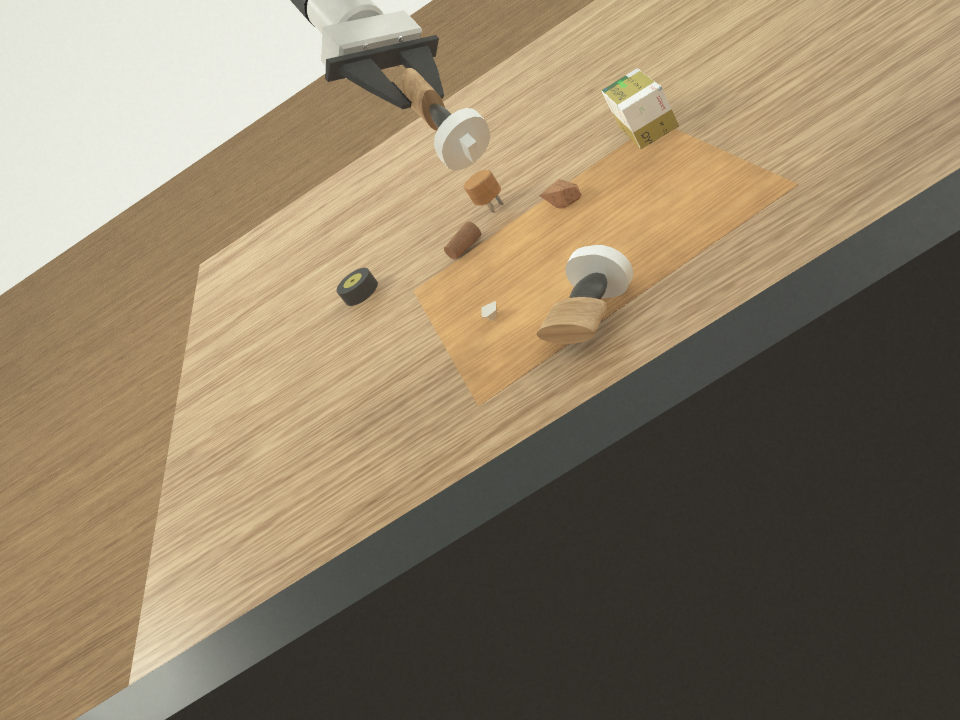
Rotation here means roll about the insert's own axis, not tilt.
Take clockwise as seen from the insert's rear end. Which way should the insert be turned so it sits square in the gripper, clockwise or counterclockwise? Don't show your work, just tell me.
Counterclockwise
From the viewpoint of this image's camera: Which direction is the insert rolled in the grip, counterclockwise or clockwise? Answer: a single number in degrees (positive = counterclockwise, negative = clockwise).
+27.1
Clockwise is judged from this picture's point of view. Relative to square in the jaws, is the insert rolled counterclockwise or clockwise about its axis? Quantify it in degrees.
Counterclockwise, 27.1 deg
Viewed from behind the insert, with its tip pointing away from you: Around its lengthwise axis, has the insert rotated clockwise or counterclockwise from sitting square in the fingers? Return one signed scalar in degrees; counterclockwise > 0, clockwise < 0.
-27.1
